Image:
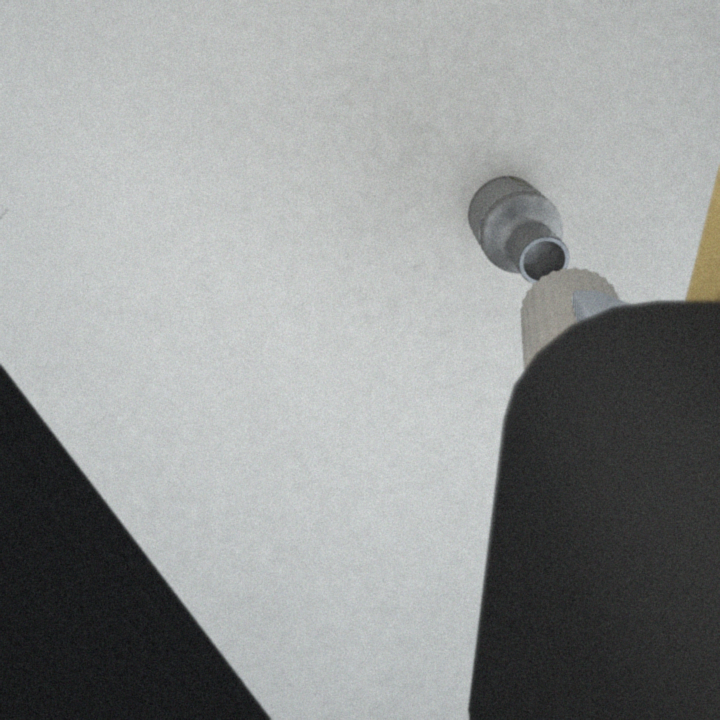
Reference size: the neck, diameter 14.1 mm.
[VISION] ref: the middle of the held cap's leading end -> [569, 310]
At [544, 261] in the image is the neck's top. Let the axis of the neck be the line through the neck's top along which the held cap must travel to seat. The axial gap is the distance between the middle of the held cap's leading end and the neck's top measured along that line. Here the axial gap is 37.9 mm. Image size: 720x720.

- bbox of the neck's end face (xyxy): [518, 236, 570, 285]
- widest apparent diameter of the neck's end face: 53 px
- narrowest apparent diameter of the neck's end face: 46 px
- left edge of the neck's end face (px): [518, 261]
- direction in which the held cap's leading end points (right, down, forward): [0.18, -0.54, 0.82]
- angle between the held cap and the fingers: 13 degrees
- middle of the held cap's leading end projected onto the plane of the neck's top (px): [530, 259]

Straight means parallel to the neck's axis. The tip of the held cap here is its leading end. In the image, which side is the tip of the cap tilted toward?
Right

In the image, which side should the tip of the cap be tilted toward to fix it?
Left

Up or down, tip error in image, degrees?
Up 7°

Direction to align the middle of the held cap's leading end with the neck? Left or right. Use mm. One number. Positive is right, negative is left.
+4.0
